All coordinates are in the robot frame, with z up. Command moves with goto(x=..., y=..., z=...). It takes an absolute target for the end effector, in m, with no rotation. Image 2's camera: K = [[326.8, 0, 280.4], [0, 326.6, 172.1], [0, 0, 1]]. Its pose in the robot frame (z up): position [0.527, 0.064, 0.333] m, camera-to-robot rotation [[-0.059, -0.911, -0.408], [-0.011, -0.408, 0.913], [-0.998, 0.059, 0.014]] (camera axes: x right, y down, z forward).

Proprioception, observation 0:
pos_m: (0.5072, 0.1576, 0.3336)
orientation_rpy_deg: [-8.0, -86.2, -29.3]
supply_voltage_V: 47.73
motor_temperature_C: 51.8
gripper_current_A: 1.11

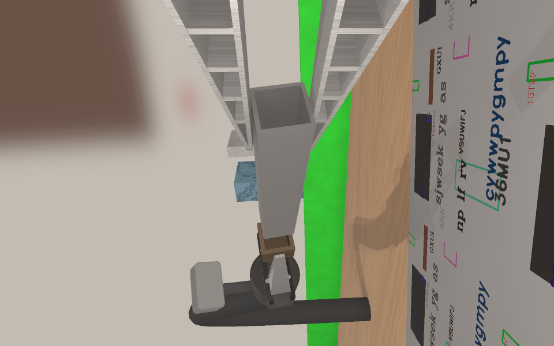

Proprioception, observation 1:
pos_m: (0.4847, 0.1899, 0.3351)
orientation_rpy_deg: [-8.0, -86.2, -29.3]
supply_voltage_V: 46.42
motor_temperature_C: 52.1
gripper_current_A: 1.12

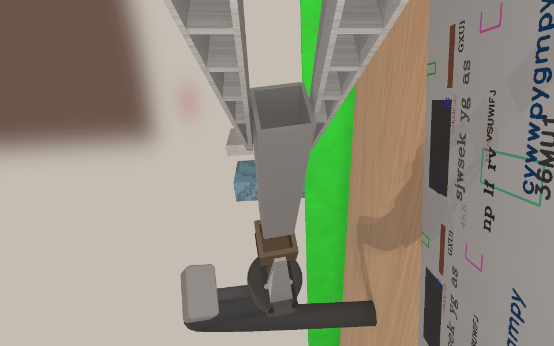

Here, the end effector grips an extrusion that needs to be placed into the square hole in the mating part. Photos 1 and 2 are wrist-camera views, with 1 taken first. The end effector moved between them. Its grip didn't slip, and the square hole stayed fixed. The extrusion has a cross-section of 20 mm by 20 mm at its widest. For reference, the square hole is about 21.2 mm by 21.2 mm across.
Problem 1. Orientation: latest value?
[-8.0, -86.2, -29.3]
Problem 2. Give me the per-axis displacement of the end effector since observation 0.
(-0.0225, 0.0323, 0.0015)
